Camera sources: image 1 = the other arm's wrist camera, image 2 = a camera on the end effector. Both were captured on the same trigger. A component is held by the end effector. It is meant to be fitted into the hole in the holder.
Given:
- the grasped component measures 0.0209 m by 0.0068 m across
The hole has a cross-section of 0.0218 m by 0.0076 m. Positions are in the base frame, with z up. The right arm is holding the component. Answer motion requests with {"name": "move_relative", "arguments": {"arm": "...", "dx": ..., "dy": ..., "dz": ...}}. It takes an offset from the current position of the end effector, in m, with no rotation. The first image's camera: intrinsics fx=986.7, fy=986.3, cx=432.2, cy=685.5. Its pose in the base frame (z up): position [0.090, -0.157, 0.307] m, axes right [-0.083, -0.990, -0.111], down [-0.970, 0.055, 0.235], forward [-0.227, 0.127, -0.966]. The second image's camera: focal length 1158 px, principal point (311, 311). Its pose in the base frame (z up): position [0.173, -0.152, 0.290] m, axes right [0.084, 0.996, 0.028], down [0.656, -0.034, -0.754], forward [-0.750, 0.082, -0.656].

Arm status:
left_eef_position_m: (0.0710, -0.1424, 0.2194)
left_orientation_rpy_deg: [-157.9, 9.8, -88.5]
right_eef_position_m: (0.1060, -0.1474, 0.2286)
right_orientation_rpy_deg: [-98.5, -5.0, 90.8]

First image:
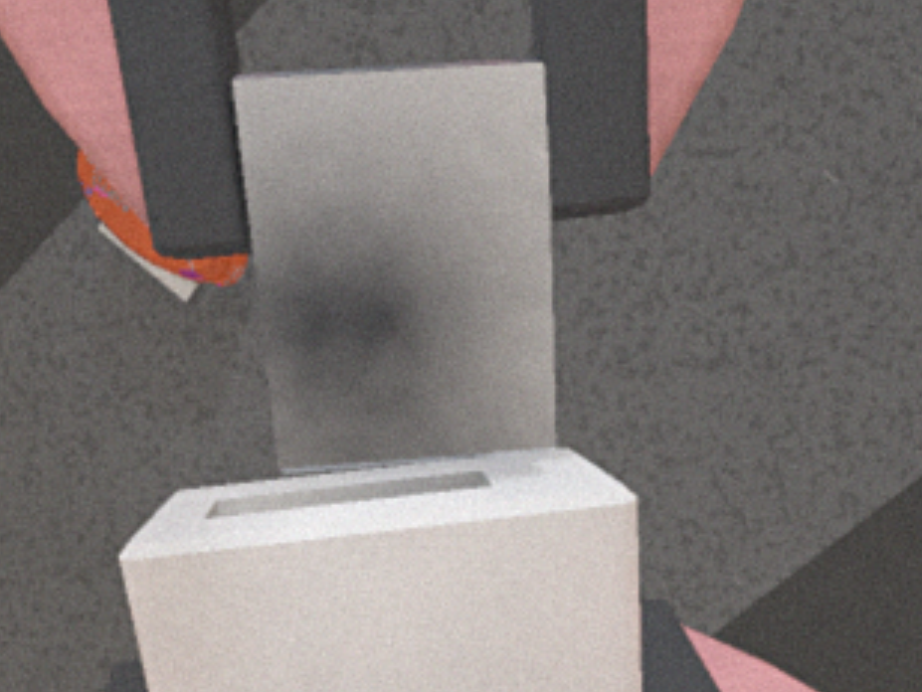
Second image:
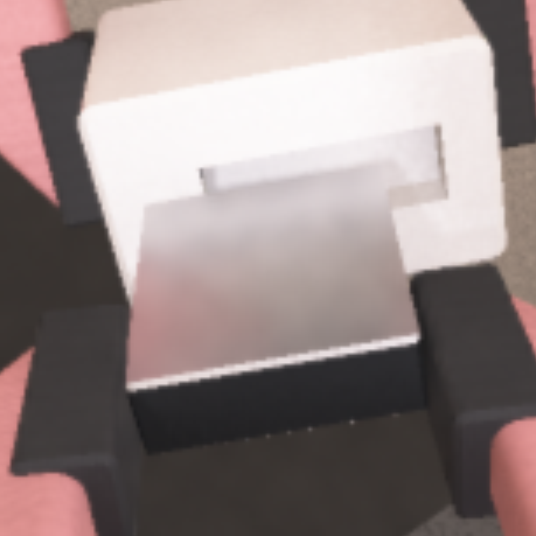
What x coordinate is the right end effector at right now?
0.1060
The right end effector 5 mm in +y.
{"name": "move_relative", "arguments": {"arm": "right", "dx": 0.0000, "dy": 0.0050, "dz": 0.0000}}
